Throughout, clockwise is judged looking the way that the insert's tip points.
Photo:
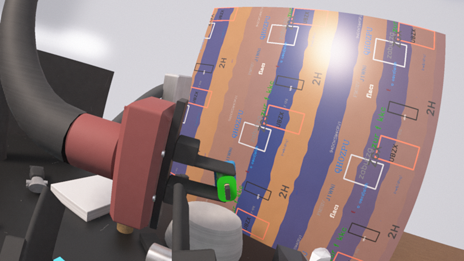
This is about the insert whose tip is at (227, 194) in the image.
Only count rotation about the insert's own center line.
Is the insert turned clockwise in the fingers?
Yes
